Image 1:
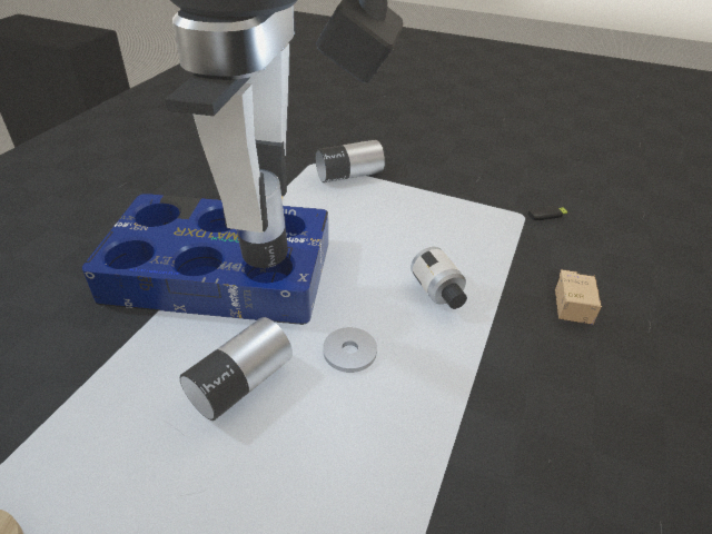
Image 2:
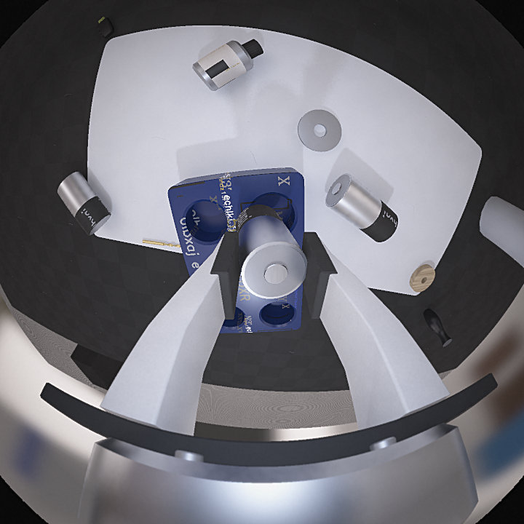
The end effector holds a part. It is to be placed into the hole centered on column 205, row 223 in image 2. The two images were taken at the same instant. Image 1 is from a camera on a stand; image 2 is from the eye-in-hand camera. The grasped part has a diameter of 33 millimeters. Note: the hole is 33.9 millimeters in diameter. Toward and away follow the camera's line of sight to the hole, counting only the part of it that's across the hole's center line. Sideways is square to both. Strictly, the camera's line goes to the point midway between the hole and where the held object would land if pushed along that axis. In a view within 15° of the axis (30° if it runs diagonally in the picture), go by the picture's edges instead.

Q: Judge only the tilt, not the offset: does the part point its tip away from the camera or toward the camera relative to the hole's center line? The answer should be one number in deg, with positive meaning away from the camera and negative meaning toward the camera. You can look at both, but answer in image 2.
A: 4
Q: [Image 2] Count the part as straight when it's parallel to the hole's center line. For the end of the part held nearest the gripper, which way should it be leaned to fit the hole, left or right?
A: left
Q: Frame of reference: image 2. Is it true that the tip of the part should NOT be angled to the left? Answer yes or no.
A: yes
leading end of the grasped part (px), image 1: x=265, y=251
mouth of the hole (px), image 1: x=283, y=223
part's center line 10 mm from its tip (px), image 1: x=263, y=241
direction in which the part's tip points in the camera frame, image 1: [-0.01, 0.66, 0.75]
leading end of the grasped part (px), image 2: x=258, y=226
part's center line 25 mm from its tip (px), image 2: x=263, y=240
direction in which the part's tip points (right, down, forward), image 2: [-0.15, -0.51, 0.84]
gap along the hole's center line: 3.8 mm
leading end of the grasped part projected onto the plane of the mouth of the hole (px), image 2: x=258, y=224
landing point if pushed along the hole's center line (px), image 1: x=265, y=255
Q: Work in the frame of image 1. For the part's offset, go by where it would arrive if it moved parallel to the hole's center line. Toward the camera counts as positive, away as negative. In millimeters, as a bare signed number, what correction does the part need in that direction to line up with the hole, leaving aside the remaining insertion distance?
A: -37.3
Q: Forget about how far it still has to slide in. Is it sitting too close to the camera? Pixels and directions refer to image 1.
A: Yes
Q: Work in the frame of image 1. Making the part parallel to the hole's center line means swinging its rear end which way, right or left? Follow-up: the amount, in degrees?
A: right, 3°
